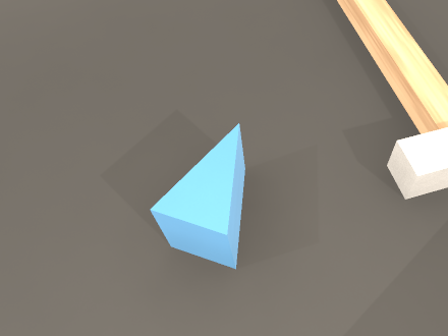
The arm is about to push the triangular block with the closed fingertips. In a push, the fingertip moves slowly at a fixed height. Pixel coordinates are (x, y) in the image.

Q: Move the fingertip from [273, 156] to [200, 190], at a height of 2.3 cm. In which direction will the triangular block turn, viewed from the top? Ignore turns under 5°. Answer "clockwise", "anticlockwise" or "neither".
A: anticlockwise
